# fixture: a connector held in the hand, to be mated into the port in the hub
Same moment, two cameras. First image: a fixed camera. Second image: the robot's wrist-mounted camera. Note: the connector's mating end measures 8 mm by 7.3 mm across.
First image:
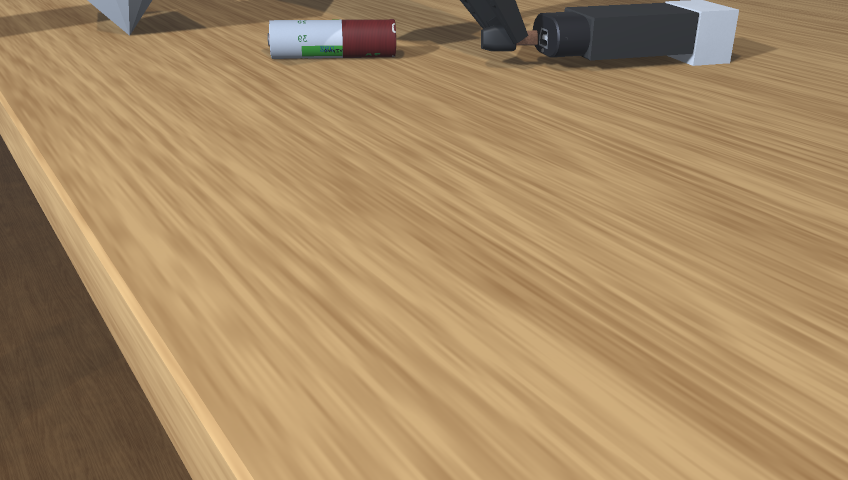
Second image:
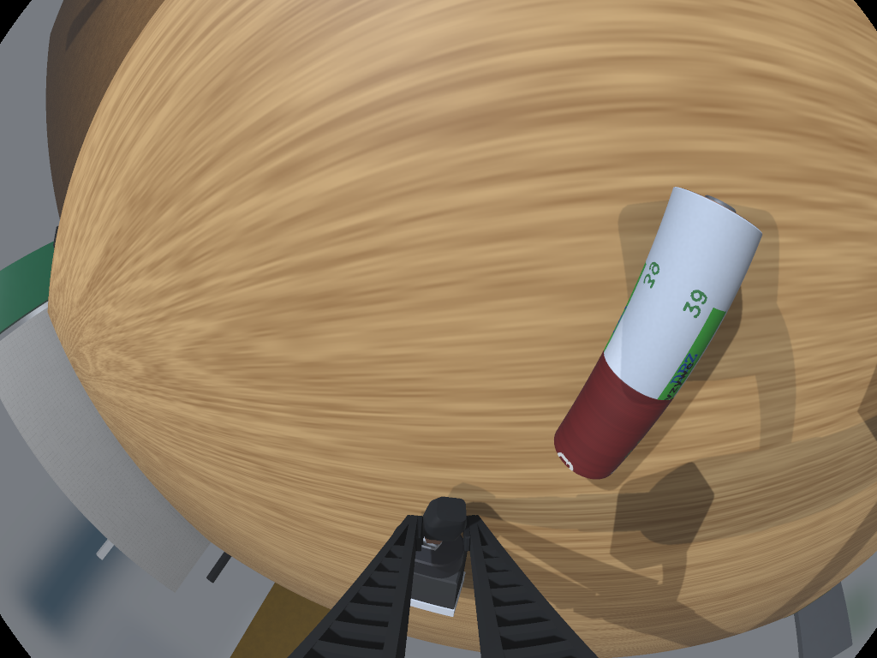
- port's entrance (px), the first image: (543, 37)
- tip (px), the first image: (536, 37)
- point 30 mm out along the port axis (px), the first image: (492, 40)
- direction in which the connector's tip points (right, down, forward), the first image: [1.00, -0.03, 0.04]
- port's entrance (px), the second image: (430, 539)
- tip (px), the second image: (433, 536)
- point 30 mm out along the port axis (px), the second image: (428, 507)
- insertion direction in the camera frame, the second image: [0.00, 0.87, 0.49]
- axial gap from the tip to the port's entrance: 3.7 mm
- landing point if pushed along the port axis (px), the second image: (433, 539)
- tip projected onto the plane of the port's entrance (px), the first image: (542, 37)
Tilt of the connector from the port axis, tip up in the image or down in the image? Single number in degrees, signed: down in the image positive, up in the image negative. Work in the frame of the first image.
2
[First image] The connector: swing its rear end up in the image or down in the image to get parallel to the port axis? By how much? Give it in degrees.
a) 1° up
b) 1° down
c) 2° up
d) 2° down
d
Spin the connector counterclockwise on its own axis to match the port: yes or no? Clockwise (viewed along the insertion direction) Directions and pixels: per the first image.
no
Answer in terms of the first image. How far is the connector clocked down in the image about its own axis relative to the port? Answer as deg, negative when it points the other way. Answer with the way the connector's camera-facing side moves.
-16
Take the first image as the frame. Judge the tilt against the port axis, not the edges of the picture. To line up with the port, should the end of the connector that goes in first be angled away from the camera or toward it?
away
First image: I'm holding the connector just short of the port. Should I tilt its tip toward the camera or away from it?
Away from the camera.
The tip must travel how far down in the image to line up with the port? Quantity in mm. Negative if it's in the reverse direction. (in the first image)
0.2
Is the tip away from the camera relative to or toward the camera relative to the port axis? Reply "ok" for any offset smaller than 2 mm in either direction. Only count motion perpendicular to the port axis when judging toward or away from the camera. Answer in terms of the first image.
ok
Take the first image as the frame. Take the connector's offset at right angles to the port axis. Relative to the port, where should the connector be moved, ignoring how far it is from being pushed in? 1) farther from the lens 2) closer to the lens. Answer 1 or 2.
2
